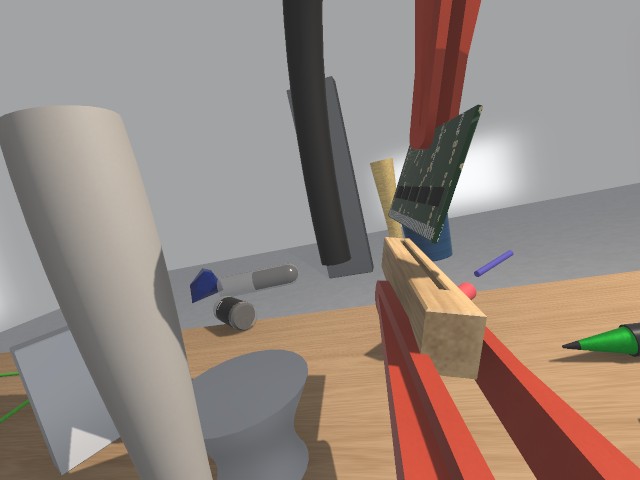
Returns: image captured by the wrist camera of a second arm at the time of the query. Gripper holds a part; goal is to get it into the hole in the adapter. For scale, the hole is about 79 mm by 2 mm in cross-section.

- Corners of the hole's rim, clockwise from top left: [400, 239], [404, 239], [446, 287], [439, 287]
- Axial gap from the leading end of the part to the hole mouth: 11.1 mm
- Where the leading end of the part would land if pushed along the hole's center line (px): [402, 253]
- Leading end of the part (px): [405, 226]
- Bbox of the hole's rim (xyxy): [400, 239, 446, 287]
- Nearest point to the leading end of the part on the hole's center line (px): [419, 228]

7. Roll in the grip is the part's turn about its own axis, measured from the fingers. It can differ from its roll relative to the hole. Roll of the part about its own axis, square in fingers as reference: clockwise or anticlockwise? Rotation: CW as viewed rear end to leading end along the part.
Clockwise
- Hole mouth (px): [416, 256]

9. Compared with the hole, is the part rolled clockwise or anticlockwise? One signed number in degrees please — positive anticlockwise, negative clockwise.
3

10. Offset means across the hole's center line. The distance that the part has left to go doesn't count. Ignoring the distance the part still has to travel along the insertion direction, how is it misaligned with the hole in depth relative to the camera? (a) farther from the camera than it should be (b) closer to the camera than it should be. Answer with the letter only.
a

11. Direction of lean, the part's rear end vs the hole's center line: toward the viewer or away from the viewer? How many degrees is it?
Away, 3°
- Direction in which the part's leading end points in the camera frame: [-0.26, 0.95, 0.17]

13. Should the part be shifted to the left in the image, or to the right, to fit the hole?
It should be shifted to the right.

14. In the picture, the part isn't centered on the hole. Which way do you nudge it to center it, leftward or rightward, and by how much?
Rightward, 5.6 mm

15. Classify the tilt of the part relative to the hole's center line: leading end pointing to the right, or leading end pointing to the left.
Left

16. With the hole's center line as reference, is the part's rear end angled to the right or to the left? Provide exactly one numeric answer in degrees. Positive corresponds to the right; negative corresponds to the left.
11
